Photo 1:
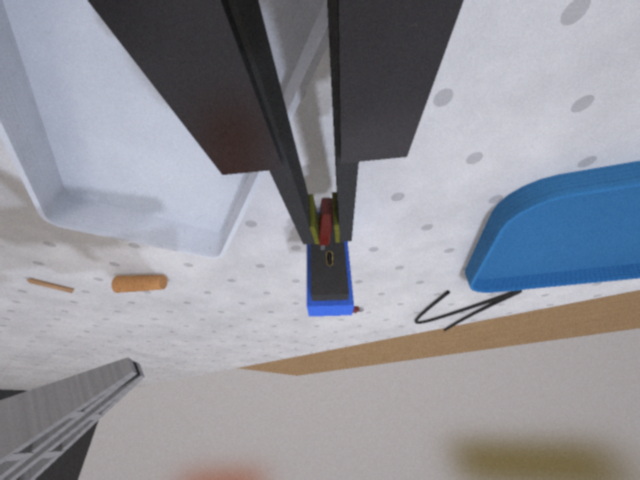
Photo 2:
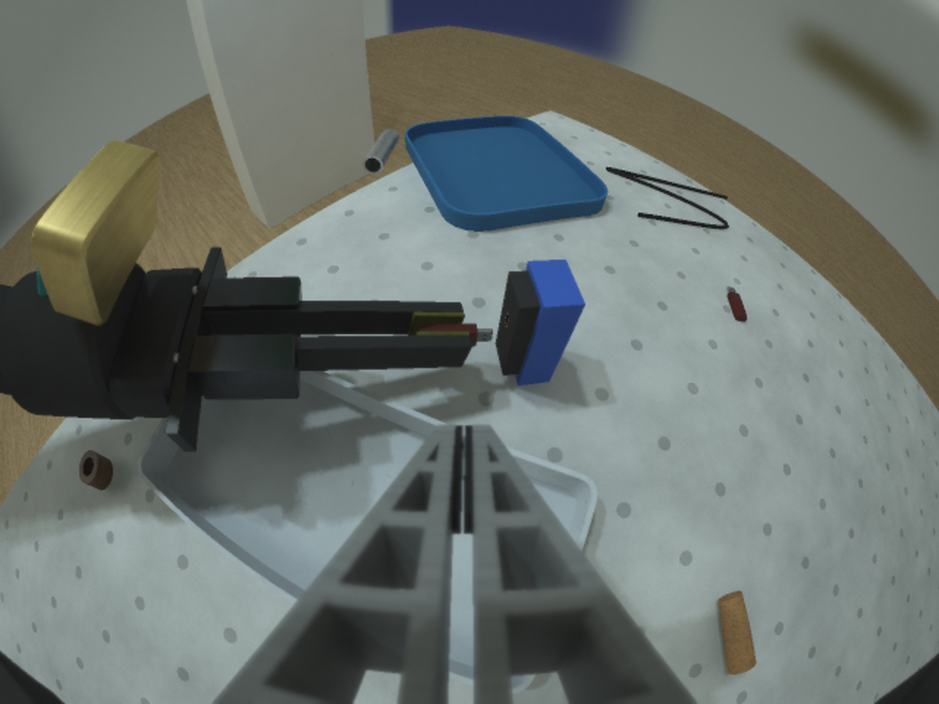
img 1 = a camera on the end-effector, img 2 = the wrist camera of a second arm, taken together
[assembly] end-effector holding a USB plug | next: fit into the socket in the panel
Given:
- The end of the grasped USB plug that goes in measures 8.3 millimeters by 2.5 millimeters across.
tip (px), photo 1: (322, 243)
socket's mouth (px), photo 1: (329, 258)
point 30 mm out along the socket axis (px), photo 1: (329, 227)
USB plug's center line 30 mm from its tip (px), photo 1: (327, 209)
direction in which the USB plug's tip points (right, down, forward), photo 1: [-0.04, 0.55, 0.83]
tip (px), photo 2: (491, 334)
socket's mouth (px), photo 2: (506, 319)
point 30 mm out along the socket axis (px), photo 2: (439, 326)
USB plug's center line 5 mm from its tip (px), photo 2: (480, 335)
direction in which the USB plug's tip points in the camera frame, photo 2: [1.00, -0.02, 0.07]
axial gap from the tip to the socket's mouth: 7.0 mm
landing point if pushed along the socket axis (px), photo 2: (506, 333)
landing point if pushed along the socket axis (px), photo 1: (322, 250)
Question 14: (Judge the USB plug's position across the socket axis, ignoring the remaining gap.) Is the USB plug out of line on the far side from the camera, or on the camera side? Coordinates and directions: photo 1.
On the far side from the camera, 5.3 mm.
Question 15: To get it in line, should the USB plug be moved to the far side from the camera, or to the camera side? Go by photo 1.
To the camera side, 5.3 mm.
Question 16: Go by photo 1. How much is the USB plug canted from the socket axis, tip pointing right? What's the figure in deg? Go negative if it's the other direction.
-6
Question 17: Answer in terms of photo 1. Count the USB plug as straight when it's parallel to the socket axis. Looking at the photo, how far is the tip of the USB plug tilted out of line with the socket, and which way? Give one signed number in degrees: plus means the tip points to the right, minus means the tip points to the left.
-6°
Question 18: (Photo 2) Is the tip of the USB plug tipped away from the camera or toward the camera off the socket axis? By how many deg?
toward, 3 degrees
